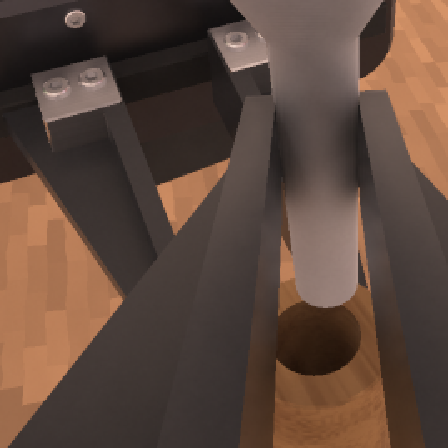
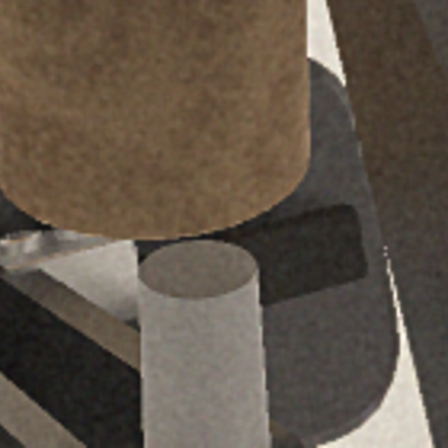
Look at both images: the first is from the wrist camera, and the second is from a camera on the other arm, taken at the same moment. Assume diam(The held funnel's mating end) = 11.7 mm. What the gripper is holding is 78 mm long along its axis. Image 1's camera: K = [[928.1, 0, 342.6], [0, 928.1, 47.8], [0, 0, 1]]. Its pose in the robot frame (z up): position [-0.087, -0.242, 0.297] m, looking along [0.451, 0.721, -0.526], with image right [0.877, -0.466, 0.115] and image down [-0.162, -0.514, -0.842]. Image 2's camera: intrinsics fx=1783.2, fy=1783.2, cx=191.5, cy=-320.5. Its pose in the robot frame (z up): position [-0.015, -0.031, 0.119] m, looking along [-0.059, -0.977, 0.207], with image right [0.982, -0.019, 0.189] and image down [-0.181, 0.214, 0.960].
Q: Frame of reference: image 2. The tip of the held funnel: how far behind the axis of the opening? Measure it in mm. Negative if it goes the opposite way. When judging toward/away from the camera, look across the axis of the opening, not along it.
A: -2.2
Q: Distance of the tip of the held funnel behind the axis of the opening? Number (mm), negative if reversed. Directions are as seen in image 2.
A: -2.2
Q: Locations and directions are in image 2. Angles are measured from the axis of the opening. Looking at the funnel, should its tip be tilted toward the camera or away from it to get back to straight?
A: toward
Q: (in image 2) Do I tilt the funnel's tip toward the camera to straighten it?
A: Yes.
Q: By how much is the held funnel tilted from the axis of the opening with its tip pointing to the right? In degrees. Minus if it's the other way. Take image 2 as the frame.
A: -1
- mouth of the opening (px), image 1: (315, 336)
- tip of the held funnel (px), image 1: (326, 283)
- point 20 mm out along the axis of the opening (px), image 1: (310, 247)
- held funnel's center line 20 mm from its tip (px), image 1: (321, 184)
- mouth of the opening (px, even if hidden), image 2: (152, 161)
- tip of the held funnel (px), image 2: (197, 268)
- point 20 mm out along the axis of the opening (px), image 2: (162, 387)
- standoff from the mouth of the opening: 8.2 mm
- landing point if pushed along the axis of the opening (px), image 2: (194, 172)
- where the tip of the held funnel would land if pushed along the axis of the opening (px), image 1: (328, 318)
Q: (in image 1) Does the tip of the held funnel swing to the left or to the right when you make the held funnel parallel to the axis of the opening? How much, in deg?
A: 0 degrees
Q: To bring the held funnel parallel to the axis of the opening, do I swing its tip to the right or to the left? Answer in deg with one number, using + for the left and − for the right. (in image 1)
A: 0
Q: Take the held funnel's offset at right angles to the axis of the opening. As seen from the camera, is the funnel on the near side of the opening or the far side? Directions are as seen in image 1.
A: far
